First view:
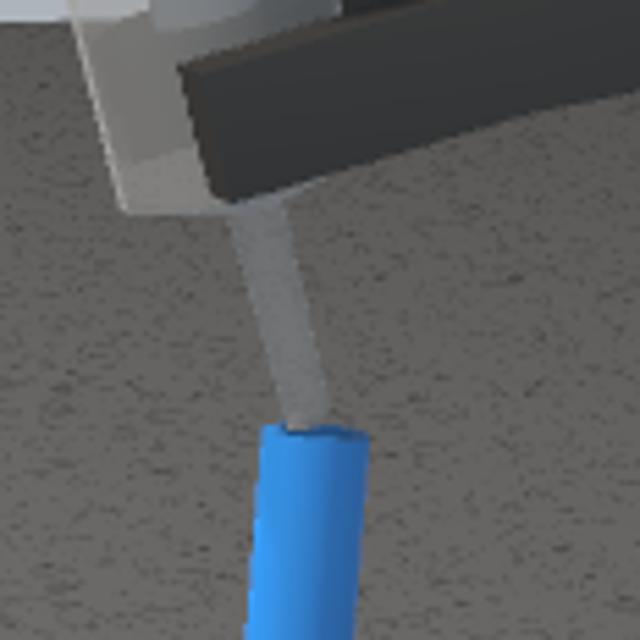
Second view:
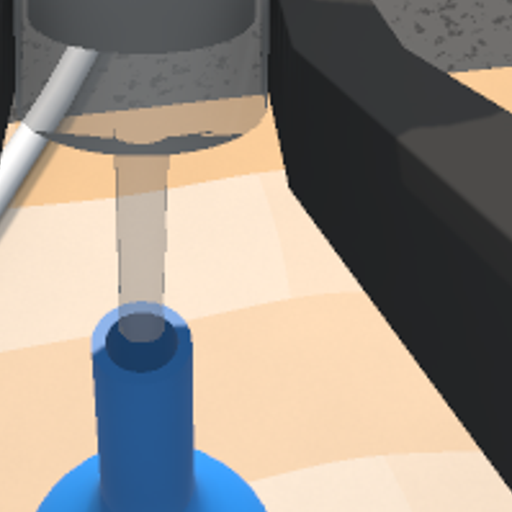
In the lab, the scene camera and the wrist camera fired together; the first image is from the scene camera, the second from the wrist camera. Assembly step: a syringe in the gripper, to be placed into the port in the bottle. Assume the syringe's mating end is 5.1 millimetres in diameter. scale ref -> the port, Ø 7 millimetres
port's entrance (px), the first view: (316, 432)
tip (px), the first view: (310, 423)
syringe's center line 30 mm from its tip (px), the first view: (228, 101)
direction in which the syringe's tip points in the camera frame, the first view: [0.26, 0.93, 0.26]
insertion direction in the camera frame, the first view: [-0.06, 0.97, 0.22]
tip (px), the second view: (141, 330)
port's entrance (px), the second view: (141, 341)
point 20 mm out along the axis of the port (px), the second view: (135, 189)
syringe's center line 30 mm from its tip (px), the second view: (141, 33)
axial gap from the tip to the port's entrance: 1 mm
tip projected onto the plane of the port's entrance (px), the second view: (141, 336)
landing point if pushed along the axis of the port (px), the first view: (309, 432)
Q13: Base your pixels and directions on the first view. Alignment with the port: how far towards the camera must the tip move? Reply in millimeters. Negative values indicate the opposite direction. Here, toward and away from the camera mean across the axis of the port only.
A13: 0
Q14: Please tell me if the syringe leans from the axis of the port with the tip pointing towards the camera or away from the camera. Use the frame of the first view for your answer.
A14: away
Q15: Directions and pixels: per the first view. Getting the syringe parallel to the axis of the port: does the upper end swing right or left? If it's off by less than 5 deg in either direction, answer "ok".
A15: right
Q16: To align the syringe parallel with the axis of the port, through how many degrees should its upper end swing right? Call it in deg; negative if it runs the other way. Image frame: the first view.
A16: 18
